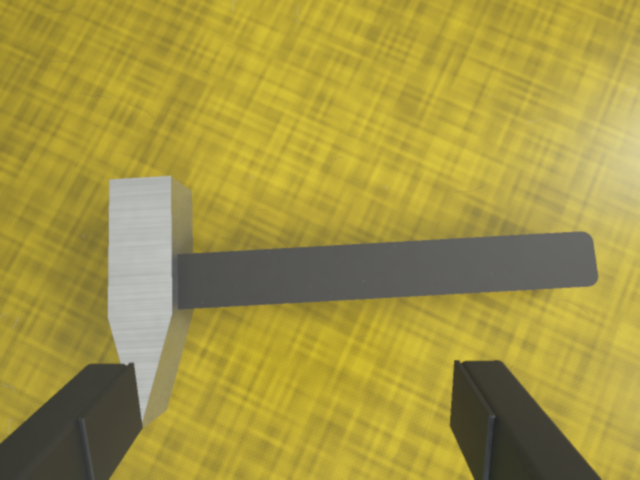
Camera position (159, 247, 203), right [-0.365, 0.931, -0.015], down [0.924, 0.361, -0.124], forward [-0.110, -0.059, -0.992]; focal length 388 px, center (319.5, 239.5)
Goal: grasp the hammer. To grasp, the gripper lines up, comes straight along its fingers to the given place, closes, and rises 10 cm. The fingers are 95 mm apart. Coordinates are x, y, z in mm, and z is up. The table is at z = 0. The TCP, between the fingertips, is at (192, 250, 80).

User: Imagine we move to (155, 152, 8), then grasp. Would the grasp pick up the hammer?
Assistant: Yes.

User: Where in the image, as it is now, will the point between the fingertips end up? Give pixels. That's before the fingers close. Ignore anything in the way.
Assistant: (156, 213)

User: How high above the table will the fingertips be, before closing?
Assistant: 8 mm

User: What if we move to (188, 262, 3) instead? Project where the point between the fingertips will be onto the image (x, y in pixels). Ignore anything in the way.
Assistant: (332, 354)

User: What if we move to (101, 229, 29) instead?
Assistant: (335, 158)

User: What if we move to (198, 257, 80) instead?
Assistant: (310, 425)
